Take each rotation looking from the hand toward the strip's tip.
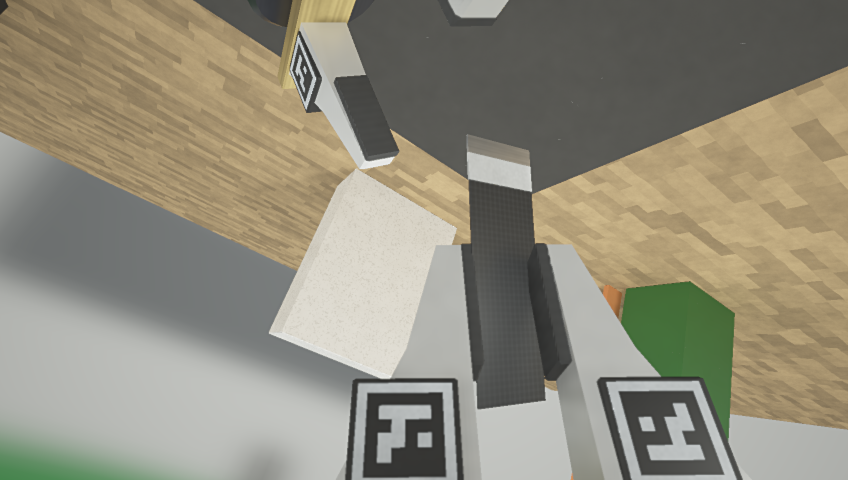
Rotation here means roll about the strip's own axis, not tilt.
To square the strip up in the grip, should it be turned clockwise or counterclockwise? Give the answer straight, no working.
counterclockwise

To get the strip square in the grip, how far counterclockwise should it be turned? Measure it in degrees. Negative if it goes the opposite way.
+30
